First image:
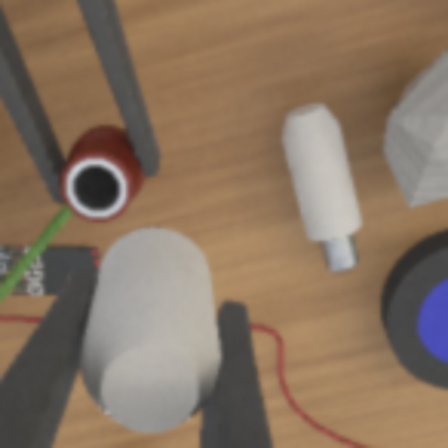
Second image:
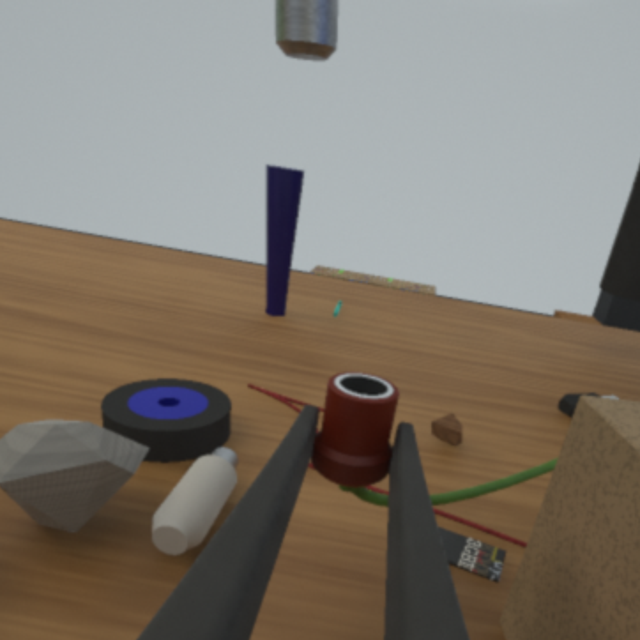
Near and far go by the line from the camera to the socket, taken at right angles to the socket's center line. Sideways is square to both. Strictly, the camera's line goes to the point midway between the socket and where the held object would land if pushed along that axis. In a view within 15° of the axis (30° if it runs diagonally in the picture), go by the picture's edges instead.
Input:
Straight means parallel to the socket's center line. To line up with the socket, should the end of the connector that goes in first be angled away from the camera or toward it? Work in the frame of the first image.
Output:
toward
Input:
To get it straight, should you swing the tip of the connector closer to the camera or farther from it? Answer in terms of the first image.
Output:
closer
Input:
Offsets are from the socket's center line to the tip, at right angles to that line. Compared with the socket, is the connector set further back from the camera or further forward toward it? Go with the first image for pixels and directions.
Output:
Further forward
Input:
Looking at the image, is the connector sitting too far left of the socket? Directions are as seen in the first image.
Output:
No
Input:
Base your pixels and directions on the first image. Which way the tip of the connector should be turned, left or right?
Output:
It should be turned to the right.
